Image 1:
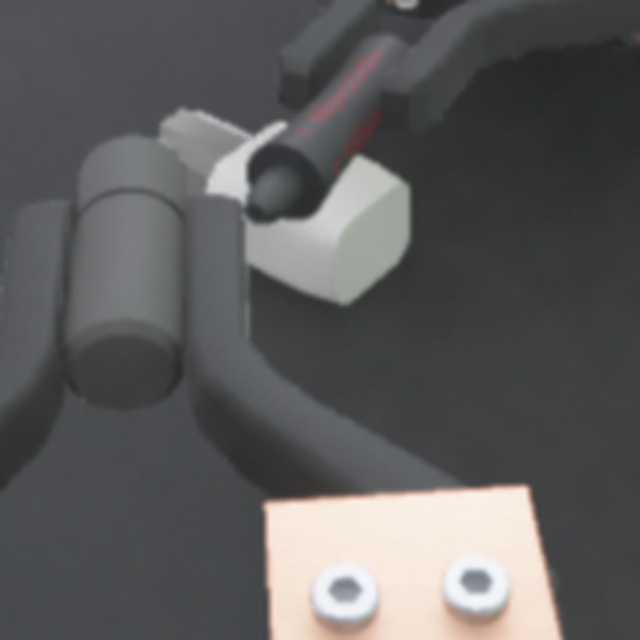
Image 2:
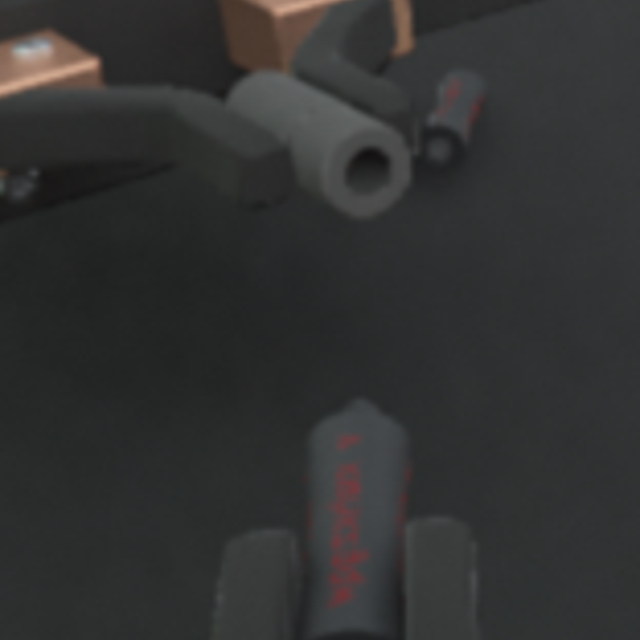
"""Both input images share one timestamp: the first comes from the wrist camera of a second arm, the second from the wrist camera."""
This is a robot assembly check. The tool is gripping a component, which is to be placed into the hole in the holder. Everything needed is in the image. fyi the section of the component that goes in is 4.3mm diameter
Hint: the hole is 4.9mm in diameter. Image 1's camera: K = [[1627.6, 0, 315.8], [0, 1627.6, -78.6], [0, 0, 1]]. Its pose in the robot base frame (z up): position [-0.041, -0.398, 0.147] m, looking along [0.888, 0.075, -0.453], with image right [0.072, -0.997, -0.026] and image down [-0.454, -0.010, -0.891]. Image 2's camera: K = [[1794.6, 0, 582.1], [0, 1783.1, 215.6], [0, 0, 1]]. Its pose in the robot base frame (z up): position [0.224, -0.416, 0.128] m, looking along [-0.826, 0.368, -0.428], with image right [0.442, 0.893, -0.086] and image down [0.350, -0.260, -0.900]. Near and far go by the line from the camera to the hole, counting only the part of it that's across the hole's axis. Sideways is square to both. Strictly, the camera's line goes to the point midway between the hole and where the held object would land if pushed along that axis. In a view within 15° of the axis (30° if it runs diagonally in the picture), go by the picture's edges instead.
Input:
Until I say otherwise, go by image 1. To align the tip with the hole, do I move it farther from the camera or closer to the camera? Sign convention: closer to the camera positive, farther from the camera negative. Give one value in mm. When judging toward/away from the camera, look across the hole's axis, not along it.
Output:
+15
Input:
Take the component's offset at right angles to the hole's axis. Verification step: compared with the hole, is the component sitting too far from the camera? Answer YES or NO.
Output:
YES
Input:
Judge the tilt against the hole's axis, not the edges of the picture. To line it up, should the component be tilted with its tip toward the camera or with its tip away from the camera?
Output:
Tilt it 5° with its tip away from the camera.
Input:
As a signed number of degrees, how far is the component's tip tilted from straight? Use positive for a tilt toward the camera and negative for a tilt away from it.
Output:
+5°
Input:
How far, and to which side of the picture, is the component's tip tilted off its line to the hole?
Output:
30° to the left
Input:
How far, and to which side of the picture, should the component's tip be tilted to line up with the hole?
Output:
30° to the right
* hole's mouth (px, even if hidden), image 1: [133, 176]
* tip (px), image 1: [255, 214]
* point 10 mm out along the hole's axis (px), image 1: [137, 110]
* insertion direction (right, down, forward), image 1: [0.06, 0.48, -0.87]
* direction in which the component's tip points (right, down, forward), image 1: [-0.43, 0.36, -0.83]
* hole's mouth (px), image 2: [368, 172]
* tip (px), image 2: [360, 411]
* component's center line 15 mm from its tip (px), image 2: [356, 518]
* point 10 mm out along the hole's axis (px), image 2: [420, 201]
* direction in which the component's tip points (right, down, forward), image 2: [-0.09, -0.48, 0.87]
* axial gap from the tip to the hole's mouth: 13 mm
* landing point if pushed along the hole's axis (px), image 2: [295, 360]
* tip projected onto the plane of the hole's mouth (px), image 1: [260, 305]
